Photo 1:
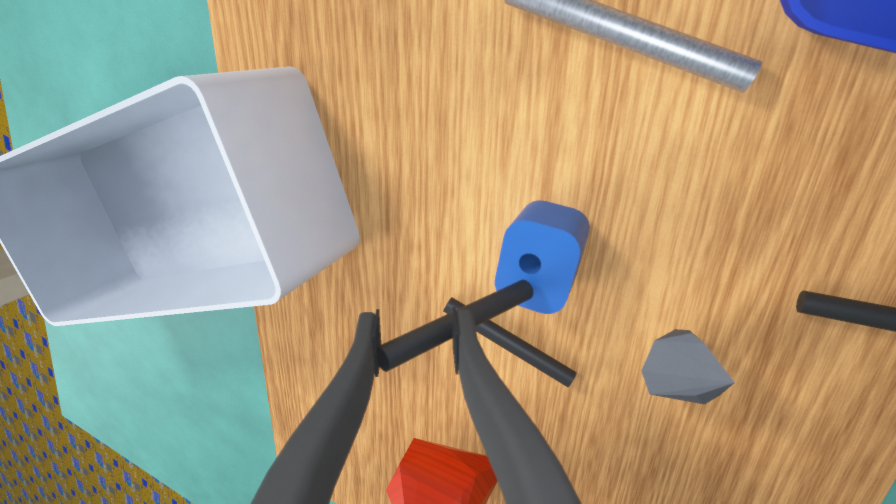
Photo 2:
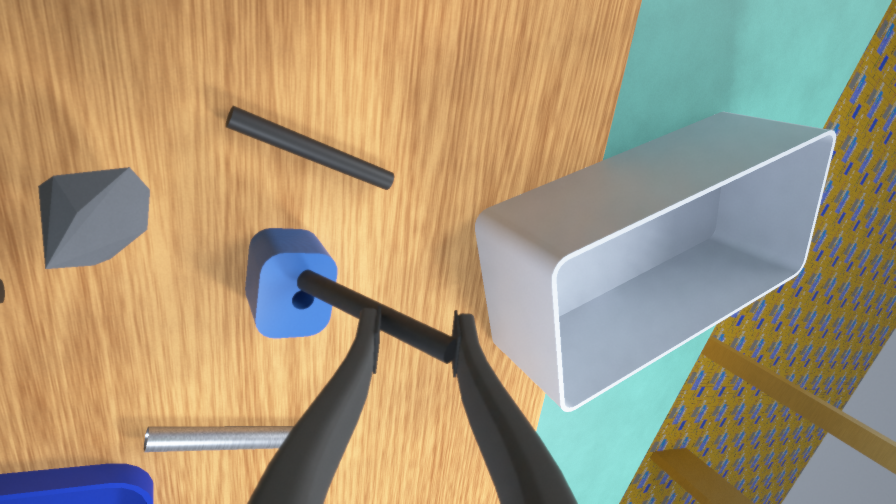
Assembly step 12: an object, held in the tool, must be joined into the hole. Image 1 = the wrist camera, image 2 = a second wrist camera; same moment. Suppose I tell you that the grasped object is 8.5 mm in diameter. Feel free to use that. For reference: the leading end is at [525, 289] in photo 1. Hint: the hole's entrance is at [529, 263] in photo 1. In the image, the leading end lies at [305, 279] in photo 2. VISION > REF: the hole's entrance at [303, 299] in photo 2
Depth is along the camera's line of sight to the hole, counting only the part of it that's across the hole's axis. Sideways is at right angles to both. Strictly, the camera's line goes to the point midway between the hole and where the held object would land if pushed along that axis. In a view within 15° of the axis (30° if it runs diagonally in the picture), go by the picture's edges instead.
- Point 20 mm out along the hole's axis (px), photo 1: [516, 285]
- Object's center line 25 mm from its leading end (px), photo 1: [481, 311]
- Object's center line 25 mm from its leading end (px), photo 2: [351, 302]
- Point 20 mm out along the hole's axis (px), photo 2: [316, 324]
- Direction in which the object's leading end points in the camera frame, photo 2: [-0.80, -0.30, 0.52]
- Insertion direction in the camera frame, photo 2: [-0.46, -0.39, 0.80]
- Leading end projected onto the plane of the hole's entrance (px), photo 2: [303, 276]
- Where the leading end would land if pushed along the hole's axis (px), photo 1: [526, 286]

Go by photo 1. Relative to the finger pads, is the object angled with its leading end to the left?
No

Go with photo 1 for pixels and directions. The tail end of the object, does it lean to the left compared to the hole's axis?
Yes

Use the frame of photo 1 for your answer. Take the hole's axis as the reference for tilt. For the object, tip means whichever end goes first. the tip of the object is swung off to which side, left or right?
right

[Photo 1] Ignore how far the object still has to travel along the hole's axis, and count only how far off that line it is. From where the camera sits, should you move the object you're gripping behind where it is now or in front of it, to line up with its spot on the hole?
In front

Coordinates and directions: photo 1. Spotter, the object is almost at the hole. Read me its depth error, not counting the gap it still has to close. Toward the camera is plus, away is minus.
-9.6 mm

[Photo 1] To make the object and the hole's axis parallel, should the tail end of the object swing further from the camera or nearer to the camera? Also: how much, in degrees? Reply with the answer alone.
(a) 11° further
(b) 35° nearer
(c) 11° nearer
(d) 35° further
c

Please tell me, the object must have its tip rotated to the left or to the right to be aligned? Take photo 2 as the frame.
To the right.

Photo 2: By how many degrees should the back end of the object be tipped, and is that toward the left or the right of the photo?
24°, toward the left.
